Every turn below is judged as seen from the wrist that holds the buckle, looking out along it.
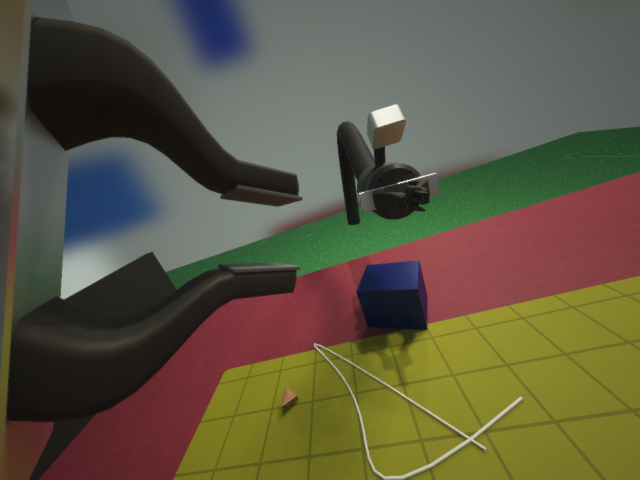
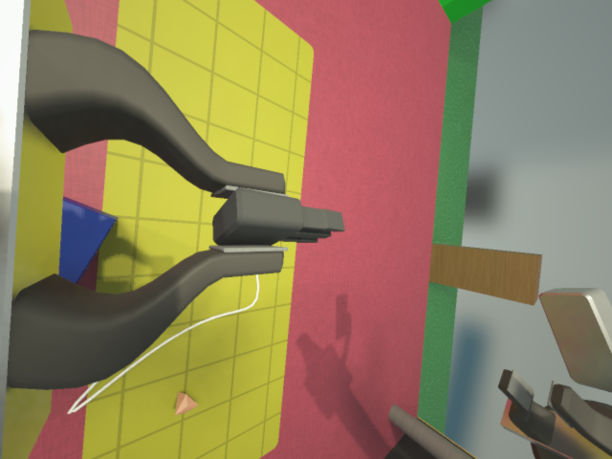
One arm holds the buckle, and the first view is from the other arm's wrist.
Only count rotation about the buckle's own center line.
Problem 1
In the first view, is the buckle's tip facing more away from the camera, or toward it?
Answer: Toward
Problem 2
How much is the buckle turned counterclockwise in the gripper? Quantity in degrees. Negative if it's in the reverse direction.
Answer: 17.6
